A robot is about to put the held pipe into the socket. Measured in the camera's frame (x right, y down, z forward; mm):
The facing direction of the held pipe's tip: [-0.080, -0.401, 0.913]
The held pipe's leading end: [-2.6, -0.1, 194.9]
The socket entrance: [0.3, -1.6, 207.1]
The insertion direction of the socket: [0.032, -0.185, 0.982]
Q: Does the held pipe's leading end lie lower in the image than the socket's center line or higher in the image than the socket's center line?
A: higher
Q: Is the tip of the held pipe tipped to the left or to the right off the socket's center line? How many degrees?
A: left, 6.3°
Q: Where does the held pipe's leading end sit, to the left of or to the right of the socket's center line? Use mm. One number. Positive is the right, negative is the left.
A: -3
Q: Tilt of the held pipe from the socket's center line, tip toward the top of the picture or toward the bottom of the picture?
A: up
